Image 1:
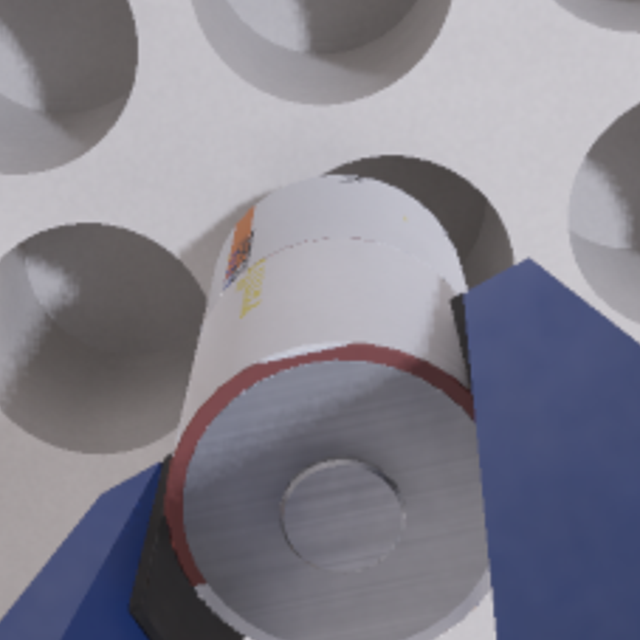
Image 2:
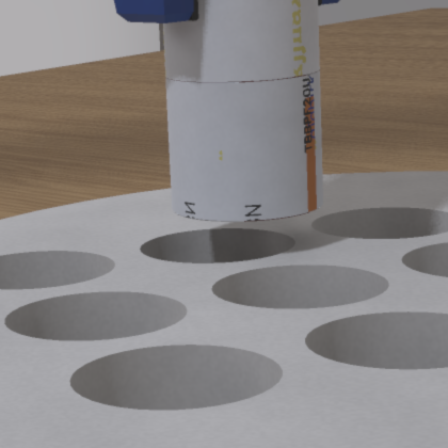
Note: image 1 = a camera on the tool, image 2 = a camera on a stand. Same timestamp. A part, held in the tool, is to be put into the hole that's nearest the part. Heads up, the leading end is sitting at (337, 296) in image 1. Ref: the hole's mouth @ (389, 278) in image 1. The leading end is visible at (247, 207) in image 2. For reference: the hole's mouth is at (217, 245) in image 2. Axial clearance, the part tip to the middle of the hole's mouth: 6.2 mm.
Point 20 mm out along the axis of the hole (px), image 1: (397, 341)
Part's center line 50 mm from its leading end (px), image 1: (342, 511)
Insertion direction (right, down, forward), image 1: [0.02, -0.34, 0.94]
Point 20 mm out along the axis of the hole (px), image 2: (212, 130)
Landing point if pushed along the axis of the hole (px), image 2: (248, 242)
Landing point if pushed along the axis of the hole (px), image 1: (337, 278)
